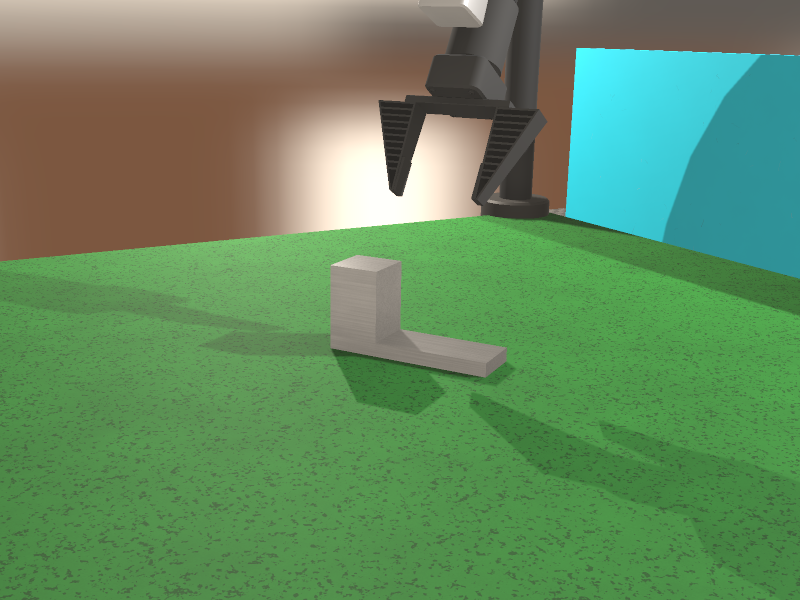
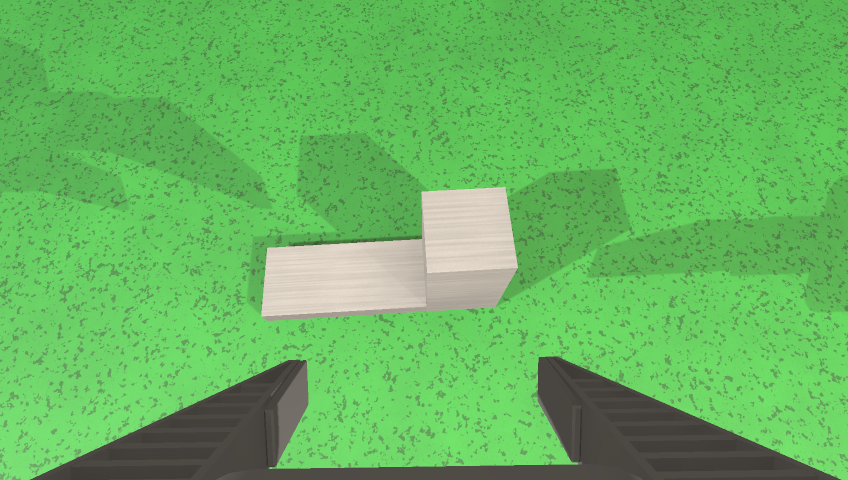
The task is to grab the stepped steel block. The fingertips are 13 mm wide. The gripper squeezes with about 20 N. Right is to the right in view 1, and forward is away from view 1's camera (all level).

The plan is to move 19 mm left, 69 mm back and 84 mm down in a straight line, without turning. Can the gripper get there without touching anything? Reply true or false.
false
